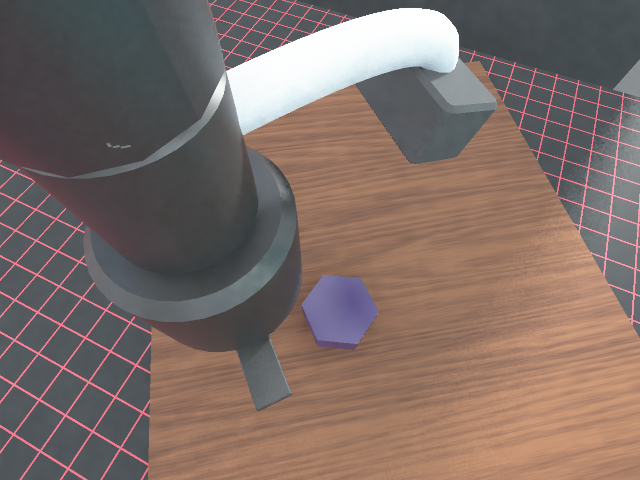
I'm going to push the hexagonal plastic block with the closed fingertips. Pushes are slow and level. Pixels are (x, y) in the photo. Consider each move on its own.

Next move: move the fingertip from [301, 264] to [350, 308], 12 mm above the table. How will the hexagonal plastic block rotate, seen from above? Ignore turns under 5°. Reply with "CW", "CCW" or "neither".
CW

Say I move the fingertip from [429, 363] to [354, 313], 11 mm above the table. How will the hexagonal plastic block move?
It slides, and turns counterclockwise by about 15° (seen from above).

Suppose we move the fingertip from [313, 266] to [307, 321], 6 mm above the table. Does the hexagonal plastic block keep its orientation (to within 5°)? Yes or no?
No

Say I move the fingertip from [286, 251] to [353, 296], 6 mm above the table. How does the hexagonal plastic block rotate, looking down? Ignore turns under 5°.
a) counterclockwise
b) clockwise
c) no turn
b

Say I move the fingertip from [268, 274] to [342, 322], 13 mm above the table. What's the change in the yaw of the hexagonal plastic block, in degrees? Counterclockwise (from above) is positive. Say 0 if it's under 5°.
35

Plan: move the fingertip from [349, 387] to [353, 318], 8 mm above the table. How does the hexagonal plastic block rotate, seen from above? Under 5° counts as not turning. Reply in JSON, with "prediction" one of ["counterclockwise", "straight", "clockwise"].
{"prediction": "counterclockwise"}

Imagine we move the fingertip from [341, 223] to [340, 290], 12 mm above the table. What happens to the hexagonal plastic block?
It slides along with almost no turn.

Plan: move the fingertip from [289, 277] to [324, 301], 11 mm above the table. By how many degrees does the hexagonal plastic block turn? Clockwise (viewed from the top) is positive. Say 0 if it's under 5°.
0

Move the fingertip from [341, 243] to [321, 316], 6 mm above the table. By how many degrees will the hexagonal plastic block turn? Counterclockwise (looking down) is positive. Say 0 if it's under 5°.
40
